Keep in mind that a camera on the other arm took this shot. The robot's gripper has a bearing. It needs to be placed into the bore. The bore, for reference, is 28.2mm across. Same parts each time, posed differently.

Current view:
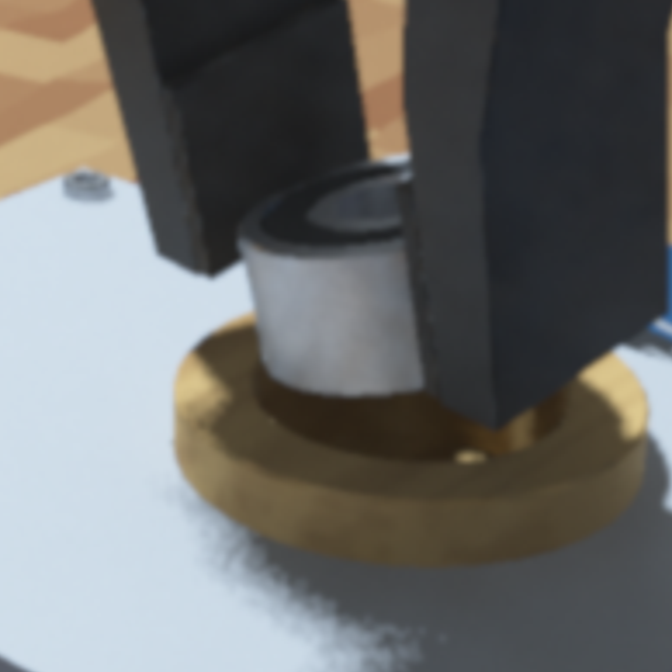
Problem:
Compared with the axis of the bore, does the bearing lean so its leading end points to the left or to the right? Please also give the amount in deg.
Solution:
13° right

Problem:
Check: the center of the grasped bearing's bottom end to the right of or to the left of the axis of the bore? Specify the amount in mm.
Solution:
0.1 mm right

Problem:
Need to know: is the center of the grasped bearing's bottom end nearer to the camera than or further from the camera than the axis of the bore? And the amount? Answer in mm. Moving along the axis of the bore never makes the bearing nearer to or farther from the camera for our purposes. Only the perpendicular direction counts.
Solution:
0.1 mm nearer

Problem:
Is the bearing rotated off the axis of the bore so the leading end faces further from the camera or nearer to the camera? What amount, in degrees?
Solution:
4° nearer

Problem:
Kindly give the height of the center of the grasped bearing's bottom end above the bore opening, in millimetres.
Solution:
5.4

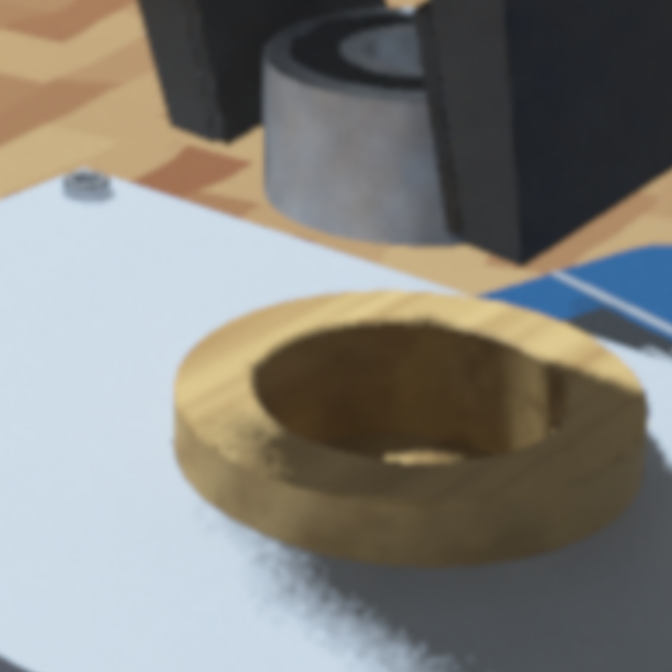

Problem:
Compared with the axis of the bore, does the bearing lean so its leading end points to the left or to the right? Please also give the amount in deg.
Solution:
1° right

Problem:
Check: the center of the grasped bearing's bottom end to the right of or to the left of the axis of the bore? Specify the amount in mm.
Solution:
0.2 mm left

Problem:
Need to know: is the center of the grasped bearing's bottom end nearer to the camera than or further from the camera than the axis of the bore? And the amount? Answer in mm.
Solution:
0.2 mm further

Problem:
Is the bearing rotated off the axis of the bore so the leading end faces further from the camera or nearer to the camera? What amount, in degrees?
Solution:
1° nearer

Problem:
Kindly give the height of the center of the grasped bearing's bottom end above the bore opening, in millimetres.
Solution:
18.9

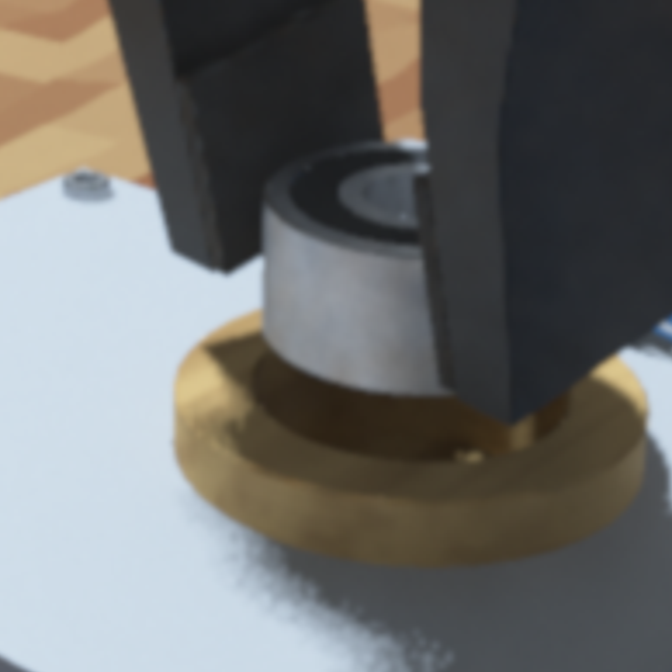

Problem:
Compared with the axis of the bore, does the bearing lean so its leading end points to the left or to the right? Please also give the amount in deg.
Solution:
0°

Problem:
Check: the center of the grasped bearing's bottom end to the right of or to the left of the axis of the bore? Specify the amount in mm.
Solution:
0.0 mm

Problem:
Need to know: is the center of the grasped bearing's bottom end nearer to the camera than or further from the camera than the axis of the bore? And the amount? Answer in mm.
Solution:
0.0 mm

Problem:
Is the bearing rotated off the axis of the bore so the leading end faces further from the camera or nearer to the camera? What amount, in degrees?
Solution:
0°

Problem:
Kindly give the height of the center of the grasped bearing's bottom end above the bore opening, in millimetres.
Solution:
6.0
